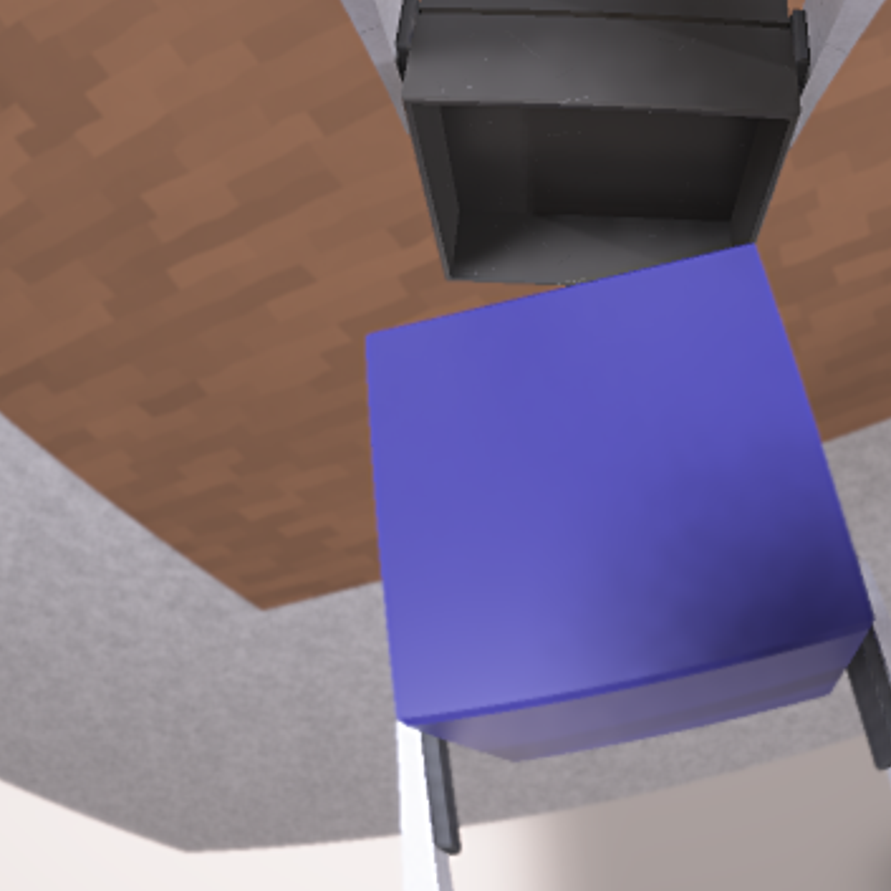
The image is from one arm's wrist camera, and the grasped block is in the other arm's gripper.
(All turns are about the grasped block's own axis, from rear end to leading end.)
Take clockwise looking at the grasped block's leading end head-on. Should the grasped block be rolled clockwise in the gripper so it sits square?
no
